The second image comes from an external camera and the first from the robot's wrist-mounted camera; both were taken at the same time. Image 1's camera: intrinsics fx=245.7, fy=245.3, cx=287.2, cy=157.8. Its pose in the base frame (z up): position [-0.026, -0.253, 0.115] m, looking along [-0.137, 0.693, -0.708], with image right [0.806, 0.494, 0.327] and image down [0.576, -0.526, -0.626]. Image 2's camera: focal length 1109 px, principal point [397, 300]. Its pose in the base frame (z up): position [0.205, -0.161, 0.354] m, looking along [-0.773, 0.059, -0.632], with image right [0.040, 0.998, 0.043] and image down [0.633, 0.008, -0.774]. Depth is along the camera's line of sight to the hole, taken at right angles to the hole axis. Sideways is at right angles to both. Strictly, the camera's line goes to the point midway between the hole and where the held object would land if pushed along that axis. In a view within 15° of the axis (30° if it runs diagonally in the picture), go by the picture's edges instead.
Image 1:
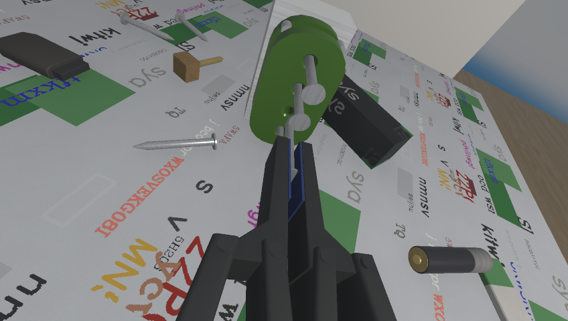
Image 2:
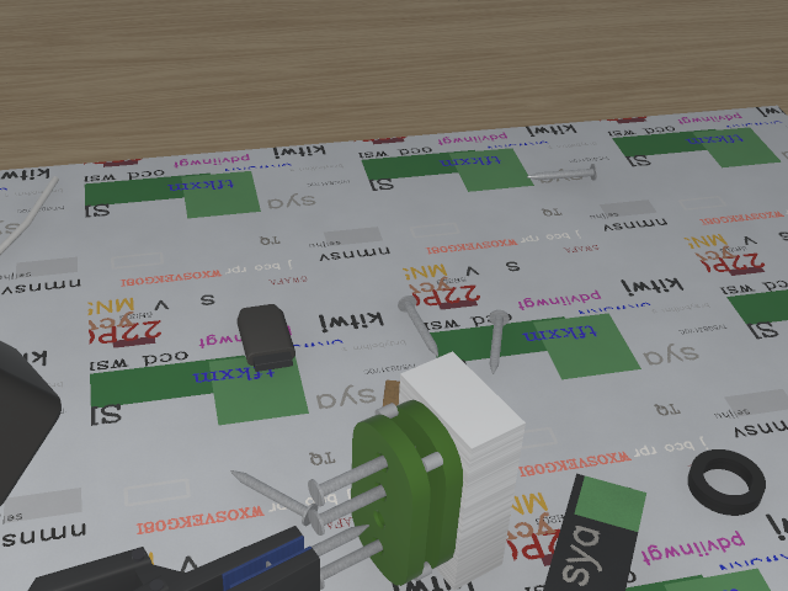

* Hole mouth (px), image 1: [288, 111]
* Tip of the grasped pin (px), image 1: [289, 116]
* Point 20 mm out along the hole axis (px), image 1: [288, 135]
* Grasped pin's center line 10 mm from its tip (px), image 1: [289, 128]
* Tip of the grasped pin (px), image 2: [368, 525]
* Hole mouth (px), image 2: [379, 519]
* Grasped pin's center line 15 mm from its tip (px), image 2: [333, 542]
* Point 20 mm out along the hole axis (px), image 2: [332, 542]
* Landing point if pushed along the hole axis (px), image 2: [380, 519]
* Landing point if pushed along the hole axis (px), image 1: [289, 111]

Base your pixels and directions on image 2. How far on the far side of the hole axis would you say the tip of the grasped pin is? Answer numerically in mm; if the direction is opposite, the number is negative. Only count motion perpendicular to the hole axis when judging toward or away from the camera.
-0.6

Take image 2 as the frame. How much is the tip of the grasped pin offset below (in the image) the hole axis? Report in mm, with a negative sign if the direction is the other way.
0.2
